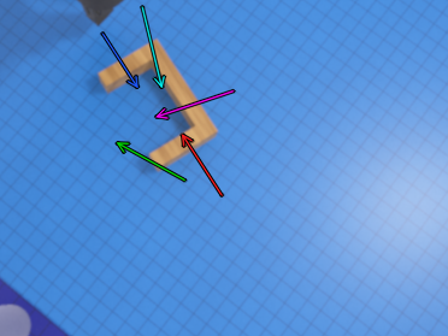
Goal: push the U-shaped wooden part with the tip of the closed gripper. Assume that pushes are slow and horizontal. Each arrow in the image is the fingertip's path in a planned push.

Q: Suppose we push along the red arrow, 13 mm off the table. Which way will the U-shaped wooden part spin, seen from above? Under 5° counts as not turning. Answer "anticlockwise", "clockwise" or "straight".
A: straight
